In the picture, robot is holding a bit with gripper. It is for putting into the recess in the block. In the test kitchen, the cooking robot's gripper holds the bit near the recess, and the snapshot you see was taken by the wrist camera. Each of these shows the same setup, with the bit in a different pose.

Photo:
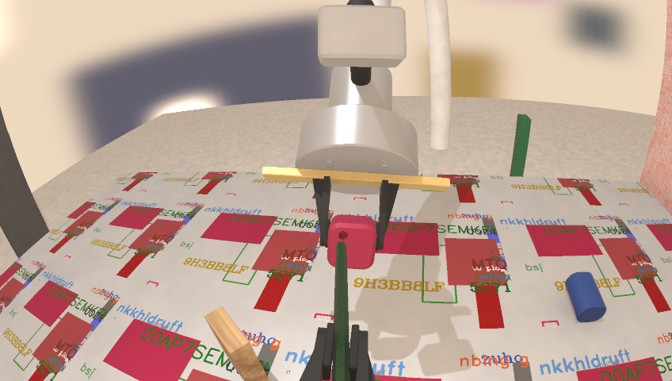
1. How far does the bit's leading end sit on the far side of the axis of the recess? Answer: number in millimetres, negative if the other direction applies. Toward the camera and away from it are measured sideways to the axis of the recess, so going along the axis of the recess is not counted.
-6.5
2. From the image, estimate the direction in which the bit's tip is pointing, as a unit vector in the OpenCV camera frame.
[0.01, -0.34, 0.94]

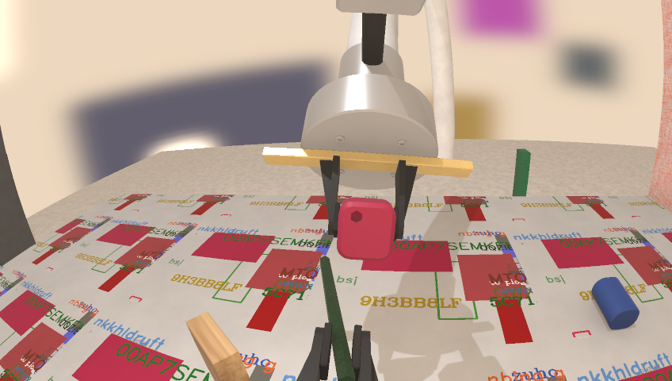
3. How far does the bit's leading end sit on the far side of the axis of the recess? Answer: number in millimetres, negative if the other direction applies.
24.8
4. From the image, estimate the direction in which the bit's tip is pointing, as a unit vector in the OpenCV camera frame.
[-0.10, -0.21, 0.97]

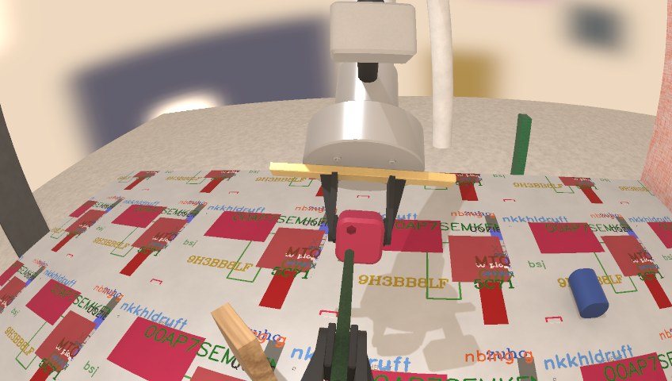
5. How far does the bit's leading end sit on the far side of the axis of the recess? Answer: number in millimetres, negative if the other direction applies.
0.0
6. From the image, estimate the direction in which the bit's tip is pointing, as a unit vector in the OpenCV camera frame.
[0.07, -0.27, 0.96]
